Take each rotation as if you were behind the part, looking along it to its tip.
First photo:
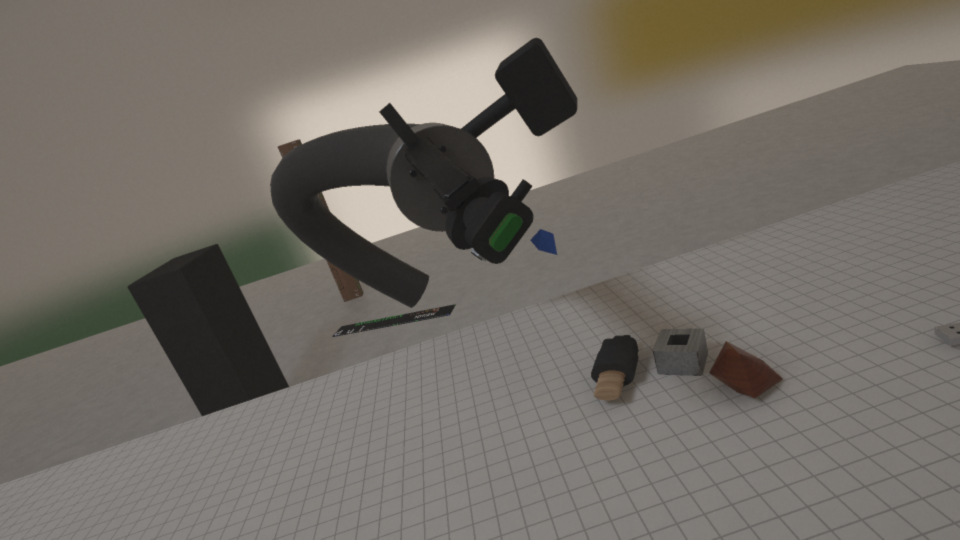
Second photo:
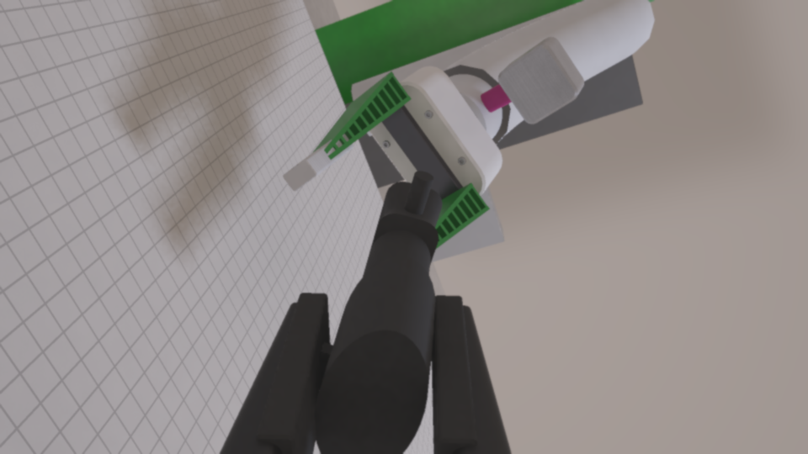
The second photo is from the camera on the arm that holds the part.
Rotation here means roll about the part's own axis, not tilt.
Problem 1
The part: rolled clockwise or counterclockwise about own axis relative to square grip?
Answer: Clockwise
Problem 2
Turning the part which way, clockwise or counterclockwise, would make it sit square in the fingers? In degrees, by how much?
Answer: 15 deg counterclockwise
